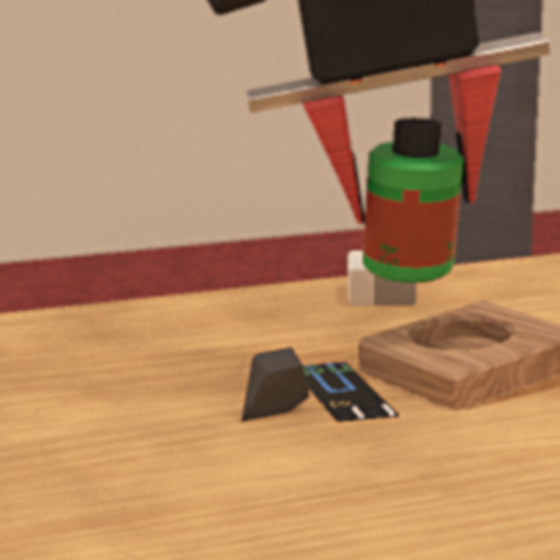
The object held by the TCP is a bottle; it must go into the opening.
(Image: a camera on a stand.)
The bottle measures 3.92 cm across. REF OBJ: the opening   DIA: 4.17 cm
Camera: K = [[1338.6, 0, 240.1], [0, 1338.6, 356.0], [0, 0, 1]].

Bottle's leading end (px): (407, 268)
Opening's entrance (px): (461, 332)
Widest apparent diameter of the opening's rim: 98 px
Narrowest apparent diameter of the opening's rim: 32 px
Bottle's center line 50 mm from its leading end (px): (415, 155)
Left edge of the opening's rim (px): (412, 334)
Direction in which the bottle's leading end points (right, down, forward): [-0.02, 0.91, 0.42]
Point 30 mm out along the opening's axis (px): (457, 265)
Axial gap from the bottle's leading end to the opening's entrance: 28 mm
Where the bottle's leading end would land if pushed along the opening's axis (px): (410, 329)
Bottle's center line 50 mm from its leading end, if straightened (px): (400, 153)
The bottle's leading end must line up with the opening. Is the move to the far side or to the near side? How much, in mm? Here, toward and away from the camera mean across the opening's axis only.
Hard to tell from this view: probably between 9 mm to the near side and 2 mm to the far side. I'd look again from closer, or from another side.
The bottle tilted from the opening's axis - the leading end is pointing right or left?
Left
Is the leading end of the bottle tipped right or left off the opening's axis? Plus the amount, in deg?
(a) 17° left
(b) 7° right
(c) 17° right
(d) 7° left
d
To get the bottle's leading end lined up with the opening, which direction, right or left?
Right
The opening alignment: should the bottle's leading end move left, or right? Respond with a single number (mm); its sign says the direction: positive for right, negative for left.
+21
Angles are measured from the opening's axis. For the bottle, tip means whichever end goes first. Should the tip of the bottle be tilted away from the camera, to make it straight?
No
